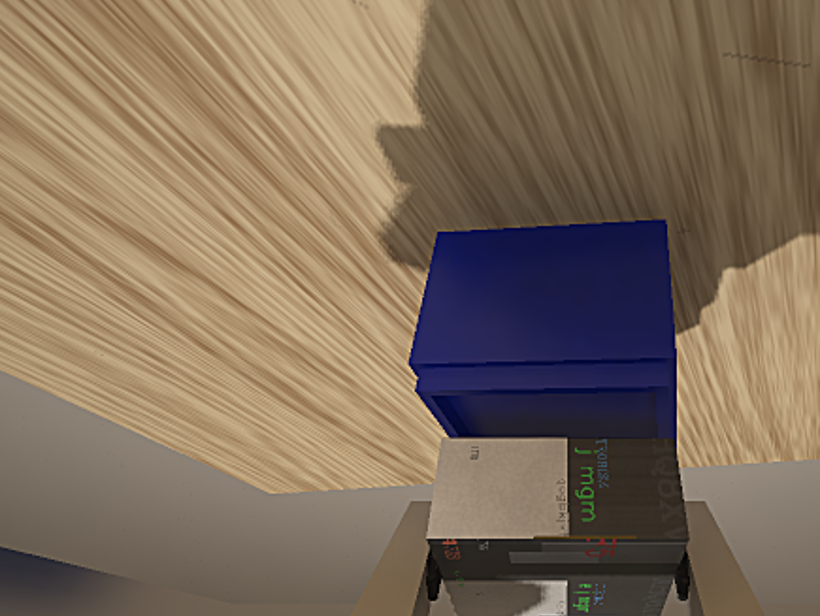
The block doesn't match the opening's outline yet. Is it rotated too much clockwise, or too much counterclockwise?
It's rotated too much clockwise.

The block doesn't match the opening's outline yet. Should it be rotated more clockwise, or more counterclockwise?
It should be rotated more counterclockwise.

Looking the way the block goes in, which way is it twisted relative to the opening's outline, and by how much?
Clockwise, 8°

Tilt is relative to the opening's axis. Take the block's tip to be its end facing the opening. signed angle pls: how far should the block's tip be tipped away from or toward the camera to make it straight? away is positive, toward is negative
-8°

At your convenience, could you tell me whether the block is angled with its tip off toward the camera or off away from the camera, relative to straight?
Away

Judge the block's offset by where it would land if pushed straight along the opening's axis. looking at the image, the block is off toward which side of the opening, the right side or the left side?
the right side

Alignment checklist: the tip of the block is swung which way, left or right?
left

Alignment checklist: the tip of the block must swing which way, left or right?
right
